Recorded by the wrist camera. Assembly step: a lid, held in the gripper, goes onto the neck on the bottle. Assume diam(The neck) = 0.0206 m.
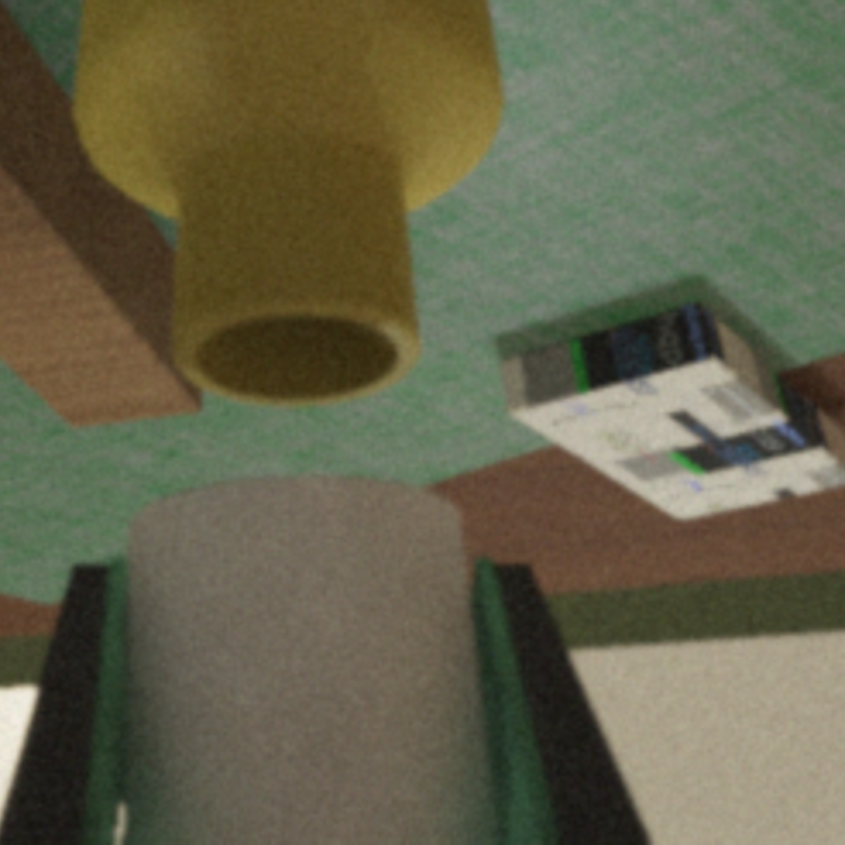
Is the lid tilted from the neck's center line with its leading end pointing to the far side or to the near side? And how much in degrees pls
near side, 3°

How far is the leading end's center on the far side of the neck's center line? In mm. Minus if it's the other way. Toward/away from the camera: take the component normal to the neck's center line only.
5.1

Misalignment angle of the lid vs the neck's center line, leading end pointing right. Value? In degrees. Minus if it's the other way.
-1

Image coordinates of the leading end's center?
(293, 522)

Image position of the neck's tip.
(296, 360)

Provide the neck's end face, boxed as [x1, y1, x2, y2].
[178, 306, 415, 406]

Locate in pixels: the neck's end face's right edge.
(415, 357)

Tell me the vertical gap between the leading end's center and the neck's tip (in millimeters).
11.5 mm

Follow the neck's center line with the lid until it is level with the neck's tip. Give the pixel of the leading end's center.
(288, 385)

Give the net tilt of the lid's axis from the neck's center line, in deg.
3°
